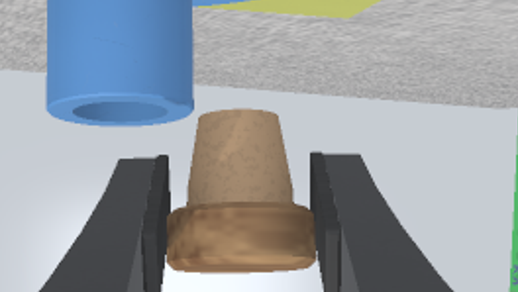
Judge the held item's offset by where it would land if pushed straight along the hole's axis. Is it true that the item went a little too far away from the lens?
No
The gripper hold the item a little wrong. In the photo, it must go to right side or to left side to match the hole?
Left side
